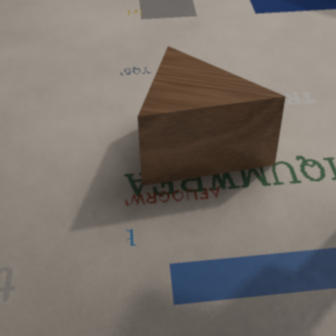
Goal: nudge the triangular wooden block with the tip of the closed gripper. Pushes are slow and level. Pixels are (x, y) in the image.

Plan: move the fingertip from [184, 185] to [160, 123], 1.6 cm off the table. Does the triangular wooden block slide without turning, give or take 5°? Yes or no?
No
